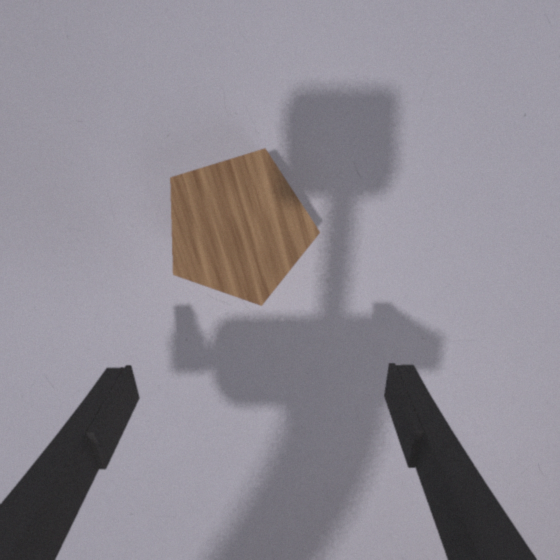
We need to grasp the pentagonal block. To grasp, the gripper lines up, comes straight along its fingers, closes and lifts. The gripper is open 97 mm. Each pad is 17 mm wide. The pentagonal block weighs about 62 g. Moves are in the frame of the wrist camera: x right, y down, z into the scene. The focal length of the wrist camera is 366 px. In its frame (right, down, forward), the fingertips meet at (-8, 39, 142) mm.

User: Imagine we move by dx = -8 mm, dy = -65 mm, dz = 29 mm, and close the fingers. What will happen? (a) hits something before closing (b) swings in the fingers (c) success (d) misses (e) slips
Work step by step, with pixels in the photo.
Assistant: Open fingertips: (144, 226) and (351, 223)
Their height above the table: 22 mm
Way in: clear.
The fingers overlap it by 14 mm from their tips.
Width at the pads: 65 mm
Once gripped, the pads press on it head-on.
Weight: about 62 g
Center of mass: (242, 227)
The pads can hold that.
Answer: c

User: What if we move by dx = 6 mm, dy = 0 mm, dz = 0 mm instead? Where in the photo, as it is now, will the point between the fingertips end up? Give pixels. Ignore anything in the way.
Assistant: (275, 380)

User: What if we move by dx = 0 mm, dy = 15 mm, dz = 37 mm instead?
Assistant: (264, 389)
